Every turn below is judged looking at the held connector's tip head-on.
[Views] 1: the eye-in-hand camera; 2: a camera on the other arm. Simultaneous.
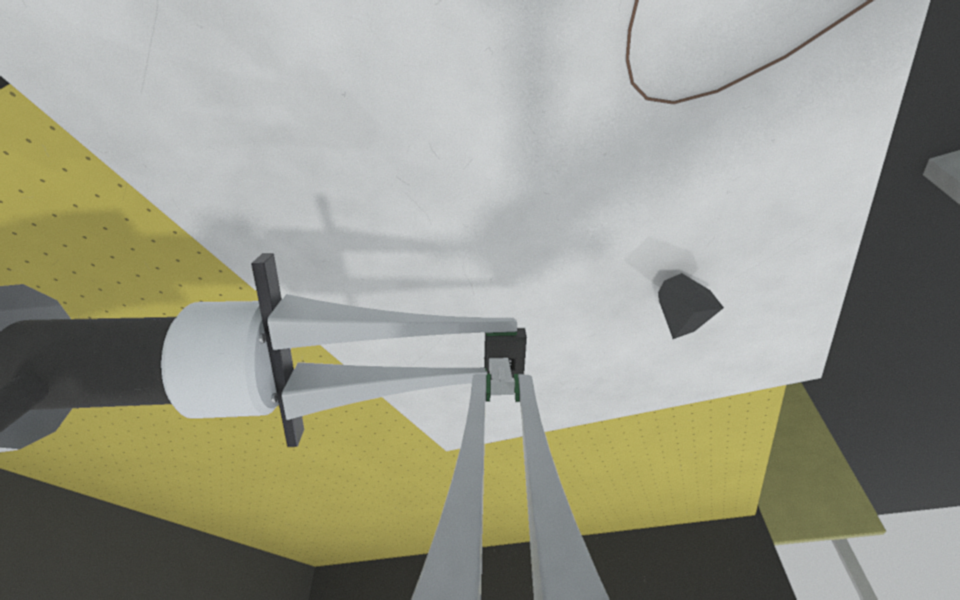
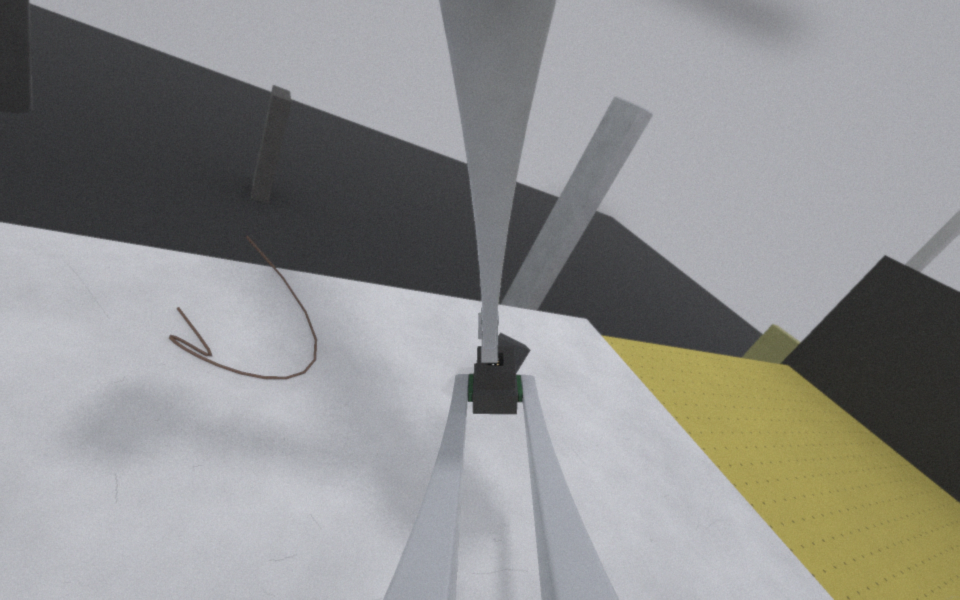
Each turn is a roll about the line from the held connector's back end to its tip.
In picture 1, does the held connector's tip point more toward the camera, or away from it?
Away
